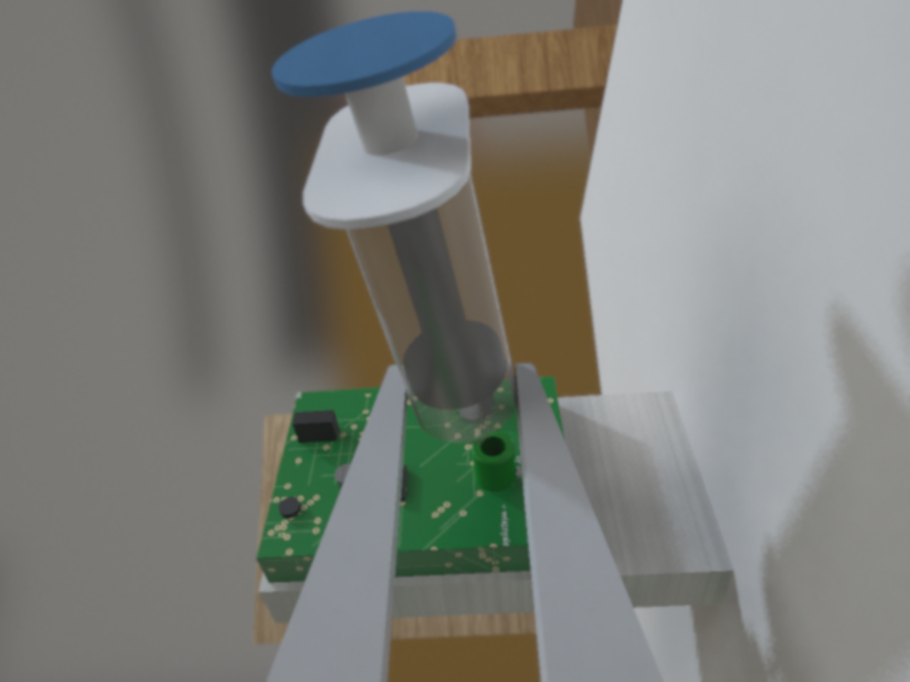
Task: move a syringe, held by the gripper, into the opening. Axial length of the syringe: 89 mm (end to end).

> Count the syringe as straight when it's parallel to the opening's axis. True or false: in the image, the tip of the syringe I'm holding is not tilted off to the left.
True
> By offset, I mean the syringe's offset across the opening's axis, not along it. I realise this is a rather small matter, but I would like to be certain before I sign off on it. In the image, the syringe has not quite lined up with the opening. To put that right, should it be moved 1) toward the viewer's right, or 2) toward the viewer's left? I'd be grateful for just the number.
1
